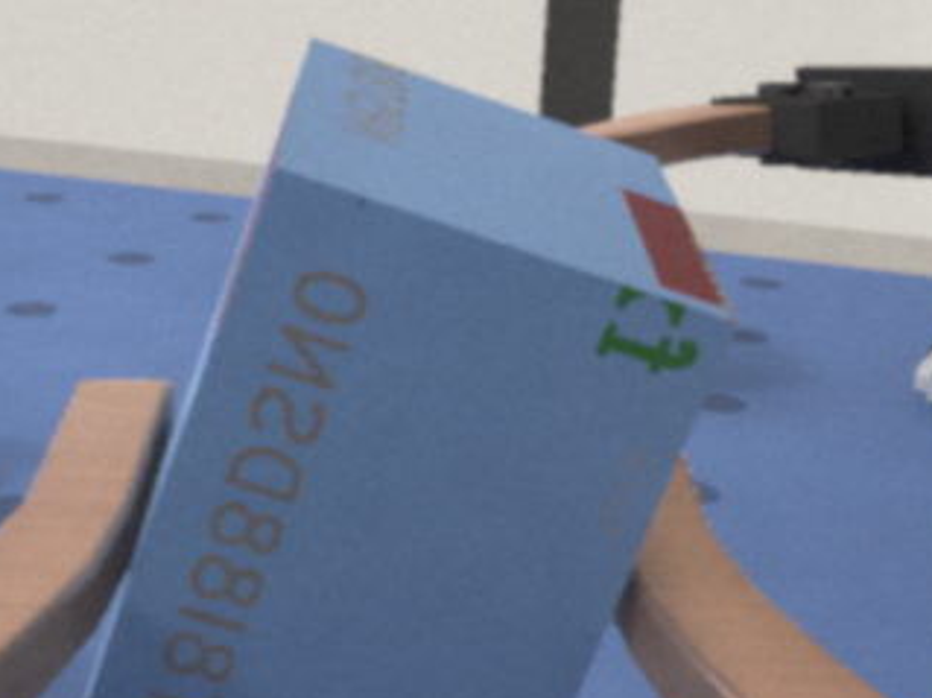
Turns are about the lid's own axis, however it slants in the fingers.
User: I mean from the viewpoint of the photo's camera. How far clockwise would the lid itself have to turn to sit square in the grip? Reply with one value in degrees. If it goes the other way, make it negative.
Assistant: -16.5

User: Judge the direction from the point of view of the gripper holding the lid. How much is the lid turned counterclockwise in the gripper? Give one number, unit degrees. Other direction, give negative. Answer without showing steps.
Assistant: -16.5
